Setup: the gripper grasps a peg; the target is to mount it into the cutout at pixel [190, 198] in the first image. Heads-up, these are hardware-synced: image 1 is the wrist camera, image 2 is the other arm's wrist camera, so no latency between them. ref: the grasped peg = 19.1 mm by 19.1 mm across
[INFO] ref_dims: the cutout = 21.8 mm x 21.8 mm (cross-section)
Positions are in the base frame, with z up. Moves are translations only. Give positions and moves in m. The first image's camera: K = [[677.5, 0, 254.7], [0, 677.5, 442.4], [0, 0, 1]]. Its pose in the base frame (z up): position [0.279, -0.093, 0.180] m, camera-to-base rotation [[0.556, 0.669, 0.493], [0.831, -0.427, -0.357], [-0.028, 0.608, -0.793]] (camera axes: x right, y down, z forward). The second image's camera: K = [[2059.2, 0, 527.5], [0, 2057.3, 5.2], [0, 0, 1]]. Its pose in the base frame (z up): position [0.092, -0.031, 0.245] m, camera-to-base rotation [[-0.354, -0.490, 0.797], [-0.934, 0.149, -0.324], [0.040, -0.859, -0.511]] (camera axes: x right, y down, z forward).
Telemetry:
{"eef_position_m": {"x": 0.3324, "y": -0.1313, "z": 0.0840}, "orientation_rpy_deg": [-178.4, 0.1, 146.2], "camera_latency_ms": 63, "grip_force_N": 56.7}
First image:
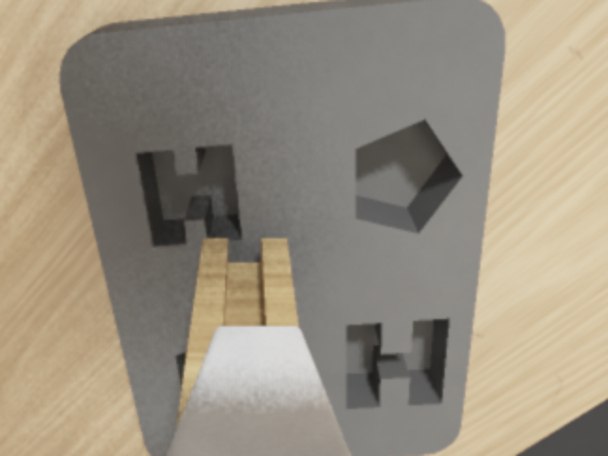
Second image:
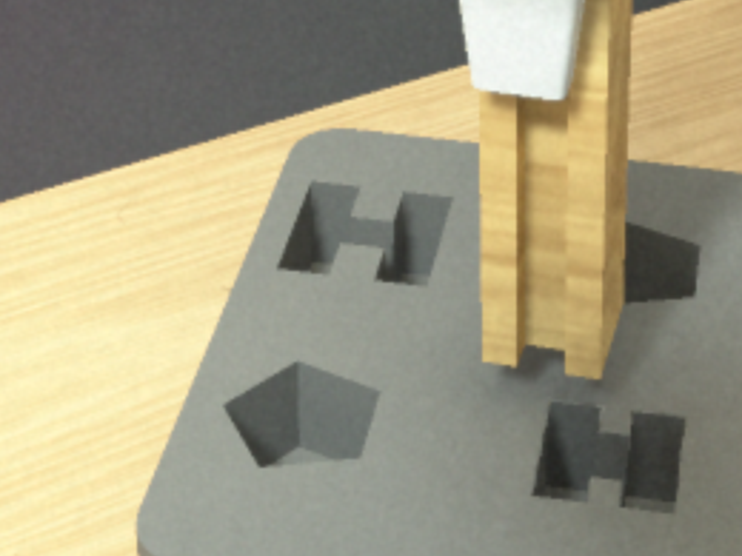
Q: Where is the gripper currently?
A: {"x": 0.3324, "y": -0.1313, "z": 0.0840}
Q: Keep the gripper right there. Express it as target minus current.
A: {"x": 0.0000, "y": 0.0000, "z": 0.0000}
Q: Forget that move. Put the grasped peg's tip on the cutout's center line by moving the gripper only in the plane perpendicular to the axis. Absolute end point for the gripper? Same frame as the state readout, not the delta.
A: {"x": 0.3122, "y": -0.1334, "z": 0.0840}
